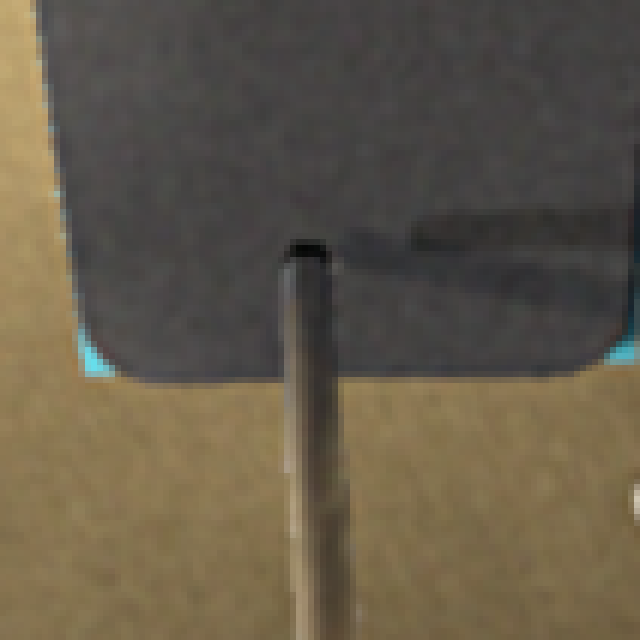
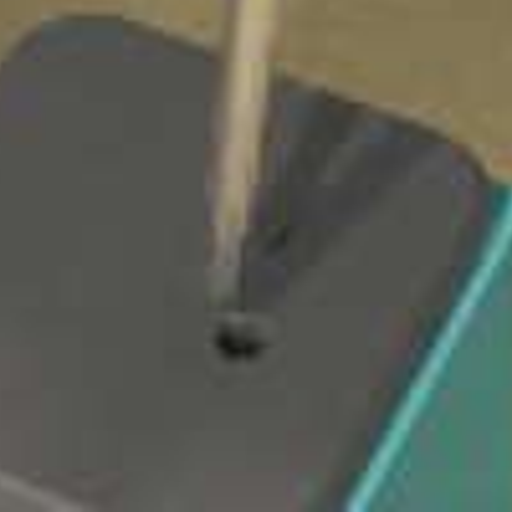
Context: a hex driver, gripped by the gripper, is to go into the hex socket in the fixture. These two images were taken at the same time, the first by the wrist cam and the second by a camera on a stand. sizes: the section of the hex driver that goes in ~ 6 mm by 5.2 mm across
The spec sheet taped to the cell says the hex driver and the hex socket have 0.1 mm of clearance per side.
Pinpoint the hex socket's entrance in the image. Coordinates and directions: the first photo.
[310, 262]
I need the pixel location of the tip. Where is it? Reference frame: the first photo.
[305, 273]
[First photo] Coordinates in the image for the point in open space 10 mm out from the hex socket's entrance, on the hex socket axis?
[305, 300]
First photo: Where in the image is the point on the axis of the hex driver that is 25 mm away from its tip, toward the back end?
[312, 394]
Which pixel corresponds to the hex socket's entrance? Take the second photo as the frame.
[241, 336]
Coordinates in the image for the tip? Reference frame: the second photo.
[219, 282]
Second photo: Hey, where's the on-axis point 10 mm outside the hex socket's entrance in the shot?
[240, 278]
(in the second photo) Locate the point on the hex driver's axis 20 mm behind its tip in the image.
[234, 157]
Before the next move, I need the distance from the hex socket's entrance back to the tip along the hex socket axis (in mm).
8 mm
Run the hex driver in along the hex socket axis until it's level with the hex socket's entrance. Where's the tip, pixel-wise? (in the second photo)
[220, 328]
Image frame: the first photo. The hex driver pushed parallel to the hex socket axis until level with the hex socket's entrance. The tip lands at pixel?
[309, 243]
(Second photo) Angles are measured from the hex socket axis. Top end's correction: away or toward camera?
toward
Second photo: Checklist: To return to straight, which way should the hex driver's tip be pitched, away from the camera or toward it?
The tip should be pitched 3° away from the camera.
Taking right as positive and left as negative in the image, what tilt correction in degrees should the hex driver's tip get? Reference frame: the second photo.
6°
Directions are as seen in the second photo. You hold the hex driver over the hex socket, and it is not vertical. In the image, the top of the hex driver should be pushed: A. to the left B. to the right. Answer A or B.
A
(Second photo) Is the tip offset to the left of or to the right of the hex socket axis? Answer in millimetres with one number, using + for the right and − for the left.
-2
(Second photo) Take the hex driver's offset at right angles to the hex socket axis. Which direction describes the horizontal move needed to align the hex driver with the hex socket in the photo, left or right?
Right
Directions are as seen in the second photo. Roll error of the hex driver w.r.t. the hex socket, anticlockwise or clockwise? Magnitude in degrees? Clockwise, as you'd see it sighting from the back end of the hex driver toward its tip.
Hard to tell from this view: somewhere between 17° clockwise and 13° anticlockwise. A closer look or another angle would help.
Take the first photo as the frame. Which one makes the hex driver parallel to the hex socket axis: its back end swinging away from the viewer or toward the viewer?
toward
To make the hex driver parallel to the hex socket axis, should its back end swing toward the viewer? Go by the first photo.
yes
